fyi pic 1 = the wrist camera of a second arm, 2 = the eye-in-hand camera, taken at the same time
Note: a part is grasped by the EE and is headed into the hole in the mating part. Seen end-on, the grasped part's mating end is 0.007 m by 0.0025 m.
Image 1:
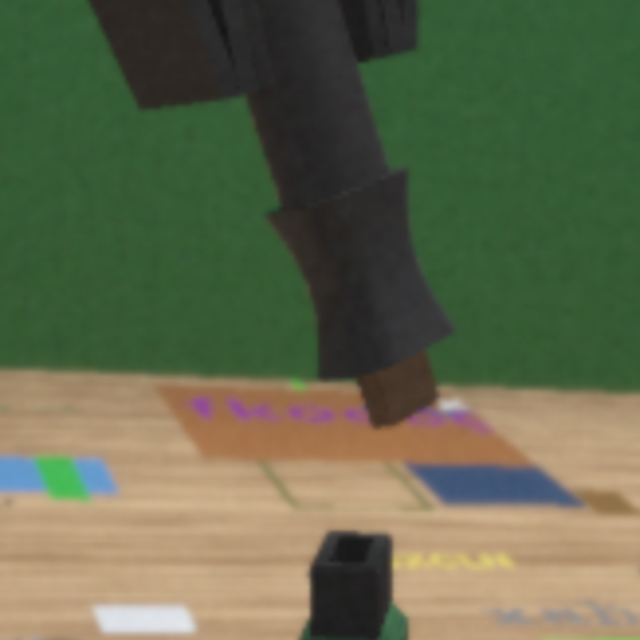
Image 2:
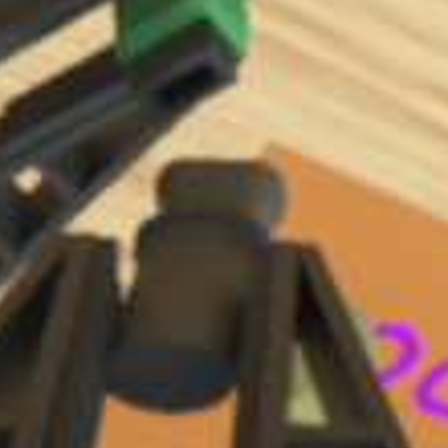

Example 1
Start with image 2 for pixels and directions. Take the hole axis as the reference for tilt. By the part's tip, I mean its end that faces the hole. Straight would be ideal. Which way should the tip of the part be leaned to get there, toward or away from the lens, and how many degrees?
Toward the lens, 16°

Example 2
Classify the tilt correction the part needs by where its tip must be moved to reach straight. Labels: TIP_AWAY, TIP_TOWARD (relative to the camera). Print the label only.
TIP_TOWARD

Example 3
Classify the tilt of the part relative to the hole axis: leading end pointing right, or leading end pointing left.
right

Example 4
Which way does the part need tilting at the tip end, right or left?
Left

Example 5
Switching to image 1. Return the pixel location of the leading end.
[407, 414]

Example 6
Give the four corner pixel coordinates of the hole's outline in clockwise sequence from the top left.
[340, 534], [373, 536], [363, 563], [328, 561]

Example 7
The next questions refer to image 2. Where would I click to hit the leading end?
[226, 176]

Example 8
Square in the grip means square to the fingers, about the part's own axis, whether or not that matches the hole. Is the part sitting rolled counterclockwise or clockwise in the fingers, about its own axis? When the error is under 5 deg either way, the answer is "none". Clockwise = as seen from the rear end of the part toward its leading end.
none

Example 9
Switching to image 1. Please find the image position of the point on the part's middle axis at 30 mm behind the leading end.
[290, 43]

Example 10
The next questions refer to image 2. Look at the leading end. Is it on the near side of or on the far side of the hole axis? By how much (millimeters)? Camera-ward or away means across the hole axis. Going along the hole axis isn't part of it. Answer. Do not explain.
far side, 3.2 mm

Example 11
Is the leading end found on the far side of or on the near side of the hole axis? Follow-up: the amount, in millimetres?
far side, 3.2 mm

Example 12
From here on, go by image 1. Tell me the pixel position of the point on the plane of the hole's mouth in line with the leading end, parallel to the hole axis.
[406, 545]

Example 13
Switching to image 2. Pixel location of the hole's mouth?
[184, 87]

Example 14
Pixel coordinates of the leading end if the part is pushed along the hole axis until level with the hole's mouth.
[220, 109]

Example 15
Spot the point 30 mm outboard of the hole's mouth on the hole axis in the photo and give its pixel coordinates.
[196, 275]

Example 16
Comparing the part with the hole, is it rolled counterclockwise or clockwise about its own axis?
clockwise

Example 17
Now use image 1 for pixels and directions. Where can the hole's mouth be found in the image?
[351, 548]

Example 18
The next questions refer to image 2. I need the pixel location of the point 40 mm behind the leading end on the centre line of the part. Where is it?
[171, 364]

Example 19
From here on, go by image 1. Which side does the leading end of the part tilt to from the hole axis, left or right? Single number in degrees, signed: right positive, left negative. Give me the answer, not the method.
18

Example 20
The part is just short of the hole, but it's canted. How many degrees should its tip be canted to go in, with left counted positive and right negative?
+18°
